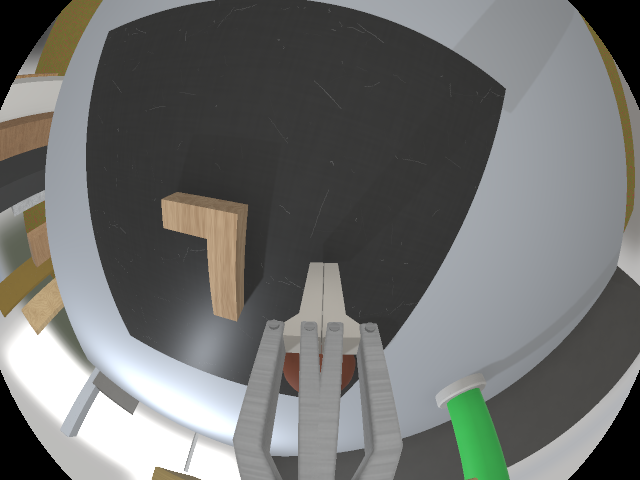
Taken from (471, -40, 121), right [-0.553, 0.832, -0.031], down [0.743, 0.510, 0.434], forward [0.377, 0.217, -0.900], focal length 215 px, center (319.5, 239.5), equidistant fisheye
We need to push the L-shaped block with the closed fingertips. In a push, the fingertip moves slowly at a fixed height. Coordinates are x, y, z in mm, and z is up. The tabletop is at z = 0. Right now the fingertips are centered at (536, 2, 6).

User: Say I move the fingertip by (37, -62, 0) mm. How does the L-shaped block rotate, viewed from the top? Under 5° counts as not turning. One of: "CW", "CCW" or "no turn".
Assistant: CW

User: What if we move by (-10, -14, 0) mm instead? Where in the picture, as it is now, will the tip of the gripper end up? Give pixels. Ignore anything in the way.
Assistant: (313, 248)
